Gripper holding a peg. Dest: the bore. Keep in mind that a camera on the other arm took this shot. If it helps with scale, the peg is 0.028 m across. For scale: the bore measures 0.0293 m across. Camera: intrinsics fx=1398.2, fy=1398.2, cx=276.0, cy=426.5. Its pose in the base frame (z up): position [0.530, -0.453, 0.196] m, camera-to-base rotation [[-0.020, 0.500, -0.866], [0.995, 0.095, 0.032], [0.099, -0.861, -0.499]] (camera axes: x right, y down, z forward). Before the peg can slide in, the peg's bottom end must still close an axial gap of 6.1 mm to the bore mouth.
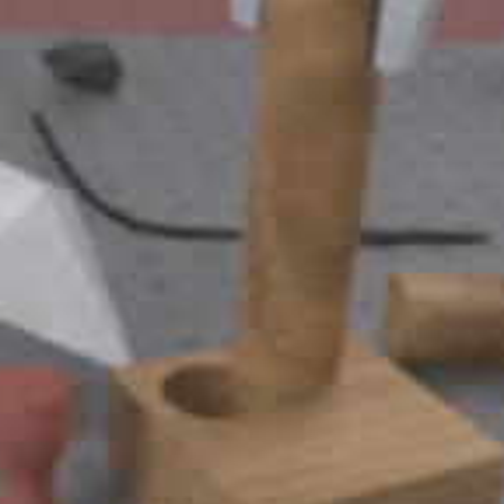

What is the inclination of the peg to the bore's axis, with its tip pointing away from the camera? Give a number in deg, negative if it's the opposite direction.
0
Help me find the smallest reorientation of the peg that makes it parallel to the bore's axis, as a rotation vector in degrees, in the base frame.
[0, 0, 0]
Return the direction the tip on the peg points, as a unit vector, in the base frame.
[0.00, 0.00, -1.00]
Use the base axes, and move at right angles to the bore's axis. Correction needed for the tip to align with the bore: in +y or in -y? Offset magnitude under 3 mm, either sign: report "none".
-y
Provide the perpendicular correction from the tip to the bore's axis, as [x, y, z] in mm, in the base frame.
[6.3, -16.3, 0.0]
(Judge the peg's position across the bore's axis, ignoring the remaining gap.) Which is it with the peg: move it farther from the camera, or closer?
Move it closer to the camera, 7 mm.
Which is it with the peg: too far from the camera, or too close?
Too far from the camera, 7 mm.
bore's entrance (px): (218, 390)
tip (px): (286, 363)
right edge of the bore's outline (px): (276, 396)
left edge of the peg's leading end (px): (231, 358)
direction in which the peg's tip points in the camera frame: [-0.10, 0.86, 0.50]
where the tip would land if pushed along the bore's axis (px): (284, 385)
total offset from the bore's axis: 17 mm
